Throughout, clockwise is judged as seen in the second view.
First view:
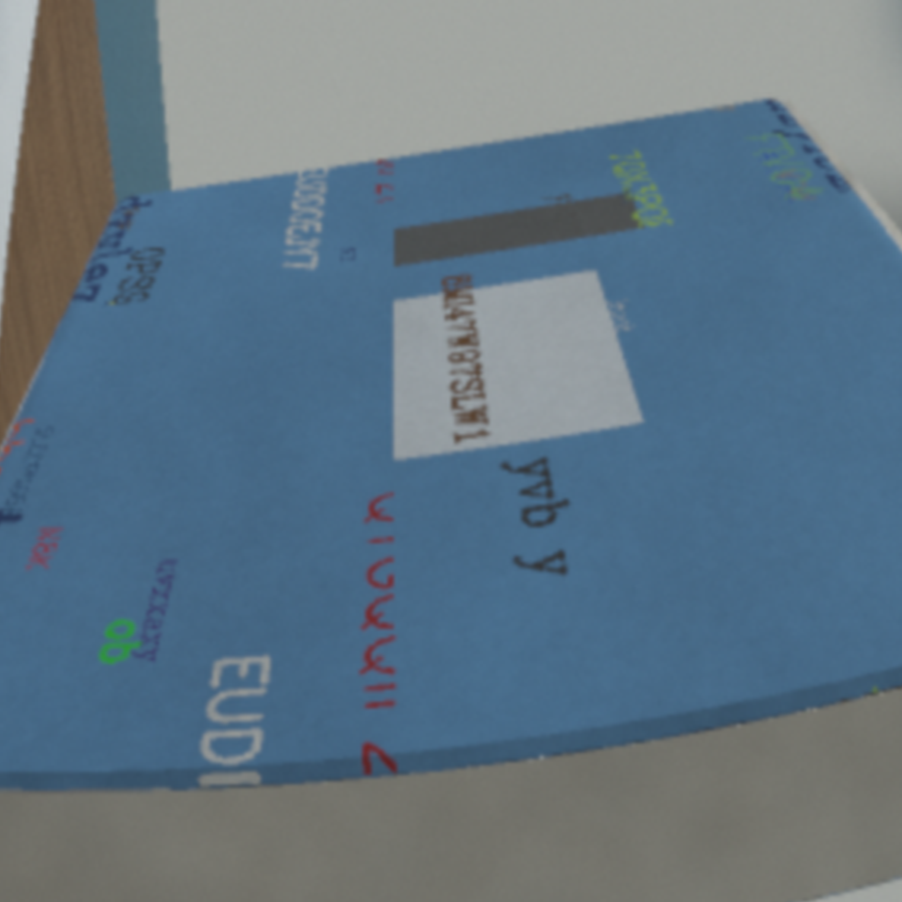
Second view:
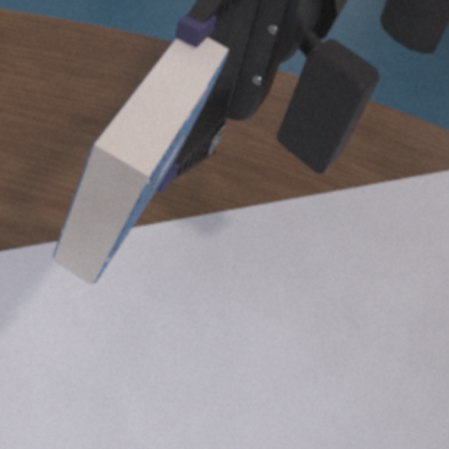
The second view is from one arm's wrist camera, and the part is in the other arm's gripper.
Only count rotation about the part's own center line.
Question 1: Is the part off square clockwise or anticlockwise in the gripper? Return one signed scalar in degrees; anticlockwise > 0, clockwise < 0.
-9
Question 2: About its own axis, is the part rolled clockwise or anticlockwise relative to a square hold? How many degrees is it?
9° clockwise
